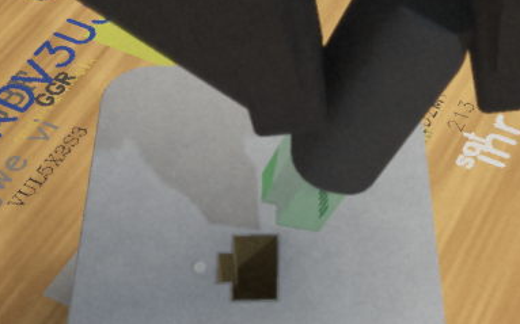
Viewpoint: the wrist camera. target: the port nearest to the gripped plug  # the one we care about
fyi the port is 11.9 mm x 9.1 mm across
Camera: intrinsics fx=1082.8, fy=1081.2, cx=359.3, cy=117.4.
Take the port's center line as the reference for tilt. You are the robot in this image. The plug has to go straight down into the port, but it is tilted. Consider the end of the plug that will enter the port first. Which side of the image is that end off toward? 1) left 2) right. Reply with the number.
1
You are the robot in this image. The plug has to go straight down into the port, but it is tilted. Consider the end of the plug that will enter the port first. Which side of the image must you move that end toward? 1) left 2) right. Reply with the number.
2
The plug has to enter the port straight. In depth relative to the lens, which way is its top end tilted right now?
Toward the lens
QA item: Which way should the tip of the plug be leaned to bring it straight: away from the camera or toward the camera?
The tip should be leaned 8° toward the camera.
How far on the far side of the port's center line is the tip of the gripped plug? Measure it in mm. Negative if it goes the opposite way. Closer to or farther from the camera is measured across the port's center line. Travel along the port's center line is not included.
+3.2
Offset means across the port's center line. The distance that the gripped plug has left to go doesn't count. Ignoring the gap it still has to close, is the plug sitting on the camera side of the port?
No
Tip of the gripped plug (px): (297,194)
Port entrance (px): (255,267)
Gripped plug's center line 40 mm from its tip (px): (405,30)
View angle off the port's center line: 34°
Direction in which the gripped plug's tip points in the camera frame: [-0.37, 0.54, 0.76]
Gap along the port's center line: 13.5 mm
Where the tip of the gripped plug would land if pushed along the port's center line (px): (298,247)
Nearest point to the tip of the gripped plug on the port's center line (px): (250,214)
